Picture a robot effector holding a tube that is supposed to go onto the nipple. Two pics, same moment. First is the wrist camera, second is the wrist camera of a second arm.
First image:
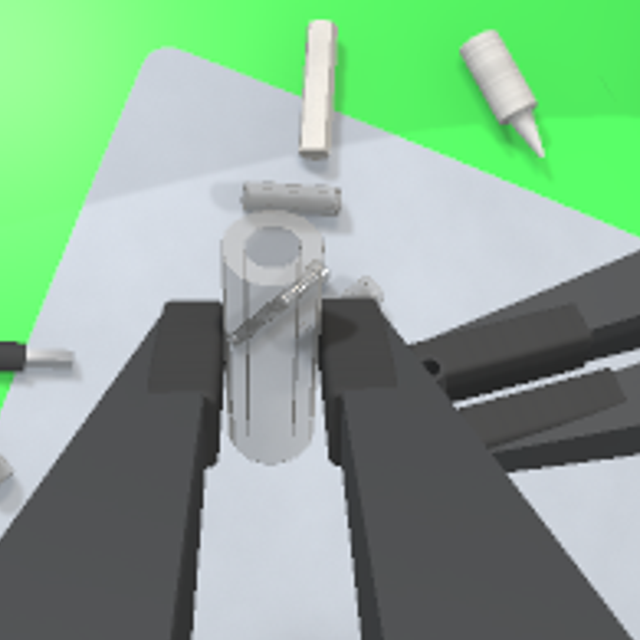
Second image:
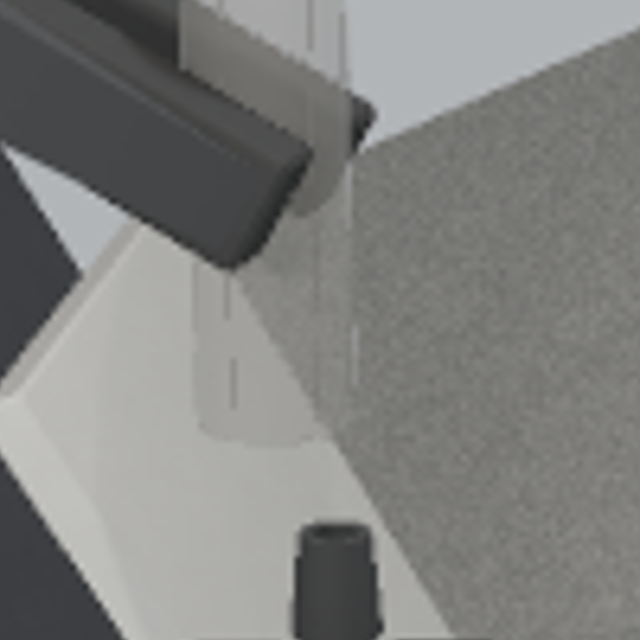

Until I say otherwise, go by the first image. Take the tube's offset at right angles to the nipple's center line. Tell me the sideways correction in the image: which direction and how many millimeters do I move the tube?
Right, 20.8 mm
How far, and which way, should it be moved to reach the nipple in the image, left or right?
20.8 mm right
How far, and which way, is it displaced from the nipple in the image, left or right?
20.8 mm left
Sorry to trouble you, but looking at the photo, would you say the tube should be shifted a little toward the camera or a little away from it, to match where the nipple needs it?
away
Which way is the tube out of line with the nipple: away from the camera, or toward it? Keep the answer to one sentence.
It is out of line toward the camera.
